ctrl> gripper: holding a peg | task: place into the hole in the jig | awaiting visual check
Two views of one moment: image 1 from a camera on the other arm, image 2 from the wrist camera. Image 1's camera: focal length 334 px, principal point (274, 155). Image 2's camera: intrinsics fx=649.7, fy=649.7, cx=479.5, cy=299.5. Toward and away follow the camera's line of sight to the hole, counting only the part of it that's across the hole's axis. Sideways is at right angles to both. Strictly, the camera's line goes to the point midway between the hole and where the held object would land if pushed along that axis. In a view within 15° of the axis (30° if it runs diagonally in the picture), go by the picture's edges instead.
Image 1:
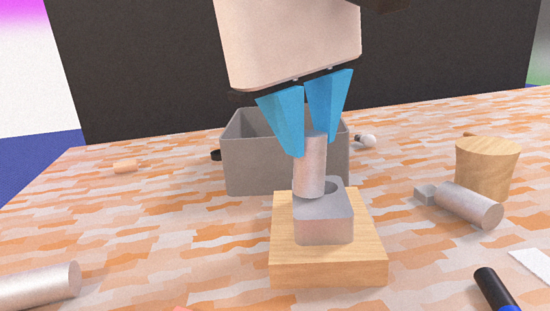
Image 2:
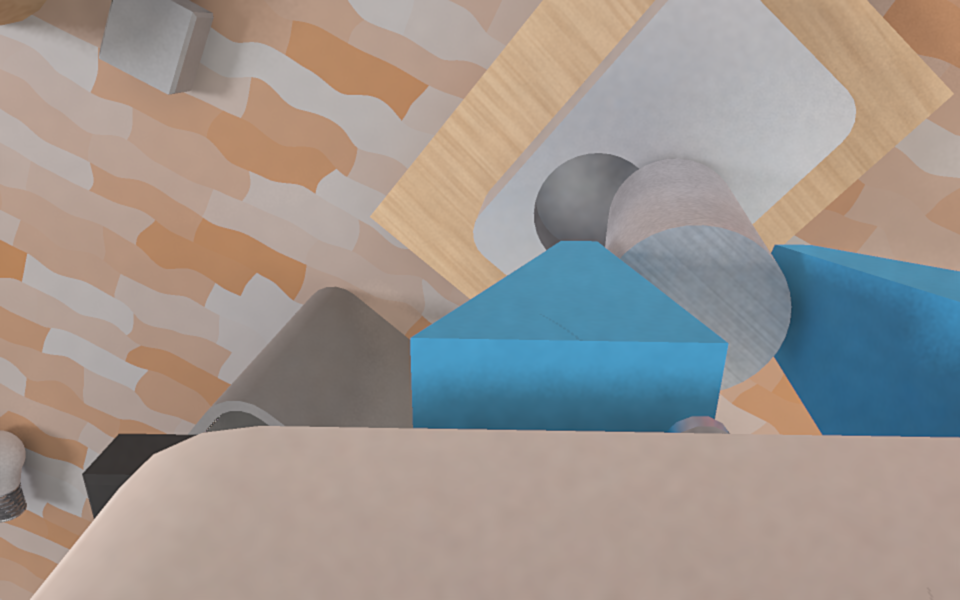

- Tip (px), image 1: (308, 191)
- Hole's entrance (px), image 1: (322, 187)
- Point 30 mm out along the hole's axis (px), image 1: (321, 155)
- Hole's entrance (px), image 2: (594, 214)
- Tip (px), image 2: (671, 220)
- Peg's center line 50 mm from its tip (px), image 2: (691, 312)
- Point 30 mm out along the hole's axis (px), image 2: (605, 258)
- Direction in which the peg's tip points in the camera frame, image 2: [0.21, -0.38, 0.90]
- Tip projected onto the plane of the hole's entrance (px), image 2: (669, 218)
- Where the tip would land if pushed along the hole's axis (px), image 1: (308, 193)

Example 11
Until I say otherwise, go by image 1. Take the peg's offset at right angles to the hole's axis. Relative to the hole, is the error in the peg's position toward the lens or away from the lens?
Toward the lens

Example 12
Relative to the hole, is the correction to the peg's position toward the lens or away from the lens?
Away from the lens

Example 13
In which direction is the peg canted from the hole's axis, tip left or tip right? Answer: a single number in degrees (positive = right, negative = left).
-4

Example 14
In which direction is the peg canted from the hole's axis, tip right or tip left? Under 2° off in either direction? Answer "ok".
Left

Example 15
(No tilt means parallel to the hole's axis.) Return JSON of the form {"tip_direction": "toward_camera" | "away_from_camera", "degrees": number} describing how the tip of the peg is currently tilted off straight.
{"tip_direction": "toward_camera", "degrees": 4}
